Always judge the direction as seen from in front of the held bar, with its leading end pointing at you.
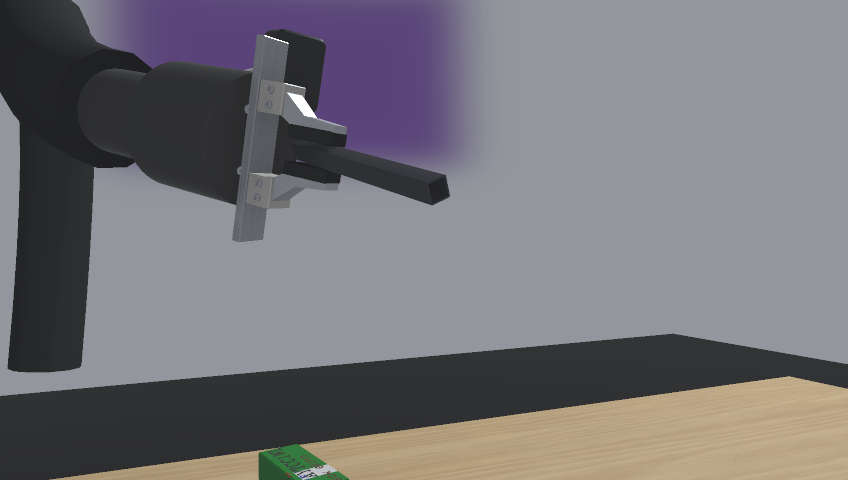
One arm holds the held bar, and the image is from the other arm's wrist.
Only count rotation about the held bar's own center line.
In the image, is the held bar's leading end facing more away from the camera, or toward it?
toward
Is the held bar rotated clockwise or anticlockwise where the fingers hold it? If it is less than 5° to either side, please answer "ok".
anticlockwise
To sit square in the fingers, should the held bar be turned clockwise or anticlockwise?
clockwise
